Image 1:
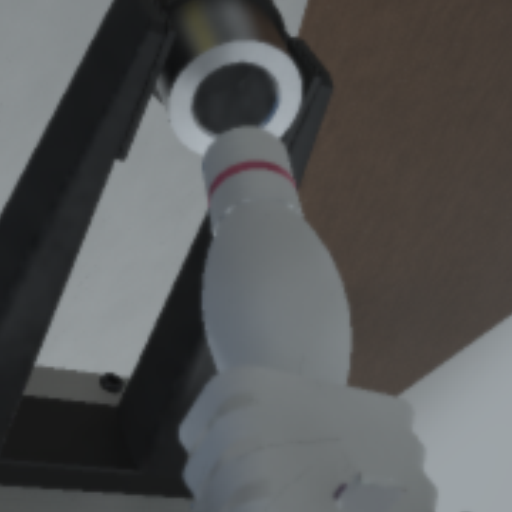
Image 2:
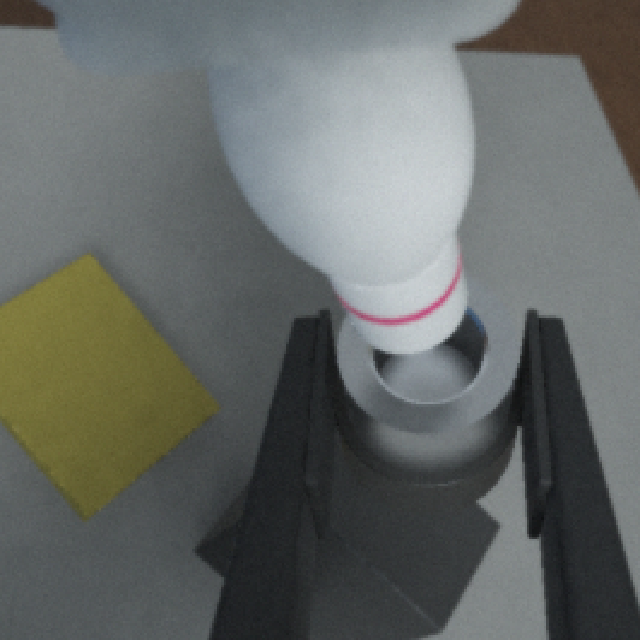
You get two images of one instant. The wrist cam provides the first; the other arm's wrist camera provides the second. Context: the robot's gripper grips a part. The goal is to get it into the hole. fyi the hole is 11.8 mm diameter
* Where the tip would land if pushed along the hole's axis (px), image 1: (220, 104)
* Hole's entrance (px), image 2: (428, 346)
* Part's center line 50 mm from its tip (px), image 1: (306, 463)

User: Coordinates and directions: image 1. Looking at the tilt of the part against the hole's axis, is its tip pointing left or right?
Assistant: Right

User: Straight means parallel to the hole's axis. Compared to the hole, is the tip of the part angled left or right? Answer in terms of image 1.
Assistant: Right.
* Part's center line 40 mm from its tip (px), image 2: (310, 13)
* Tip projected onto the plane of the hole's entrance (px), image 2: (409, 355)

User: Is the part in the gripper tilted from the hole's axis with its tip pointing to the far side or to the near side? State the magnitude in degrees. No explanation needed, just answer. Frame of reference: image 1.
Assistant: Far side, 2°

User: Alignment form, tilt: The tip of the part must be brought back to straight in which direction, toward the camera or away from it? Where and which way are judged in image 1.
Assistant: The tip must be brought back 2° toward the camera.

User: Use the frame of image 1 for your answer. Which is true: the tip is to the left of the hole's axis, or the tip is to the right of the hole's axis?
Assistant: Left

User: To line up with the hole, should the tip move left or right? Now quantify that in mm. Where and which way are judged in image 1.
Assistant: Right, 2.1 mm

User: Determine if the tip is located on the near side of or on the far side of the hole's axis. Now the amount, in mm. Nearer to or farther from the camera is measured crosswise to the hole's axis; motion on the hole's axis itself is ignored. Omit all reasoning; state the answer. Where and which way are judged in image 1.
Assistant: Near side, 0.7 mm

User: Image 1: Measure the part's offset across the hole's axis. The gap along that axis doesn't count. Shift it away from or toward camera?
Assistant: Away
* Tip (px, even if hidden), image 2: (407, 298)
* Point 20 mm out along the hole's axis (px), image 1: (276, 192)
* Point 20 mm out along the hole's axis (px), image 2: (428, 249)
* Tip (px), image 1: (244, 160)
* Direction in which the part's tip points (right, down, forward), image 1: [-0.17, -0.76, 0.63]
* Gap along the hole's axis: 12.7 mm
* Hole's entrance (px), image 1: (236, 102)
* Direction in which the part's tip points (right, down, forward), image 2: [0.12, 0.48, 0.87]

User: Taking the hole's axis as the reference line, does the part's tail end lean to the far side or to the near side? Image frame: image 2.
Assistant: Near side
